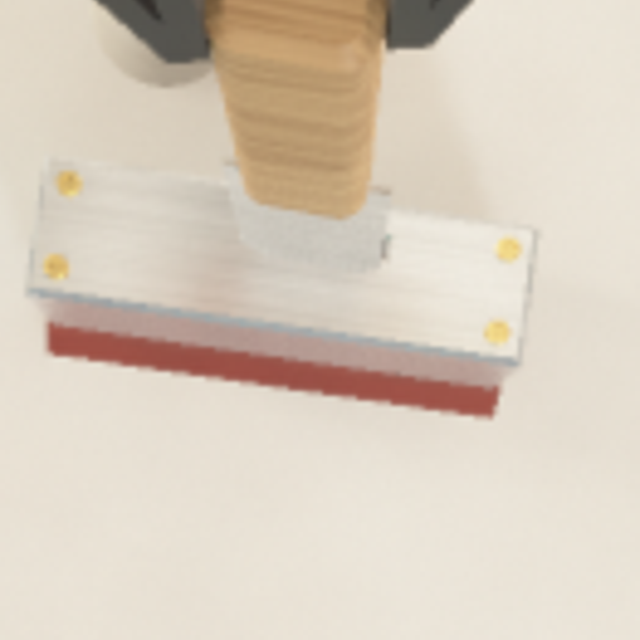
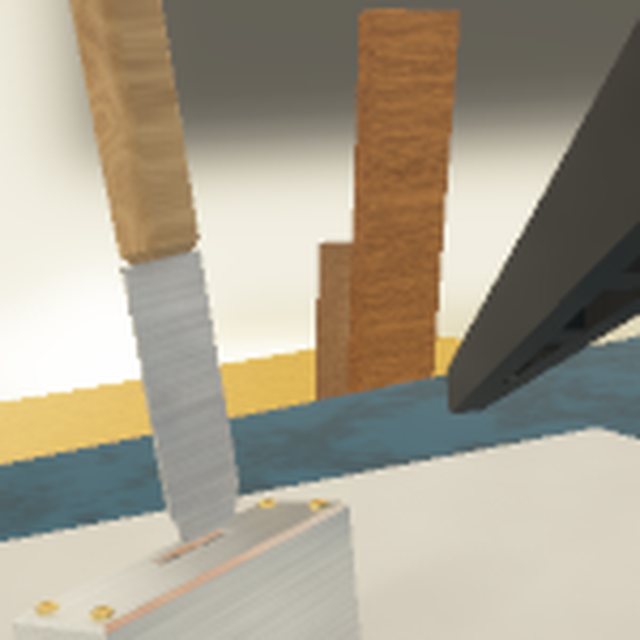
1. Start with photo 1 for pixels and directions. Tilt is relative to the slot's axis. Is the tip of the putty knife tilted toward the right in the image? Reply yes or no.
yes
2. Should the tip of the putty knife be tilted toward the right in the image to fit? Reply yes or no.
no
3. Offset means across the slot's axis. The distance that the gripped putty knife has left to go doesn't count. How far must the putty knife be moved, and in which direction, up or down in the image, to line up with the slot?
5.6 mm up
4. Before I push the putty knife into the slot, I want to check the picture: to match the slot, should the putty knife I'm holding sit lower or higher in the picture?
higher
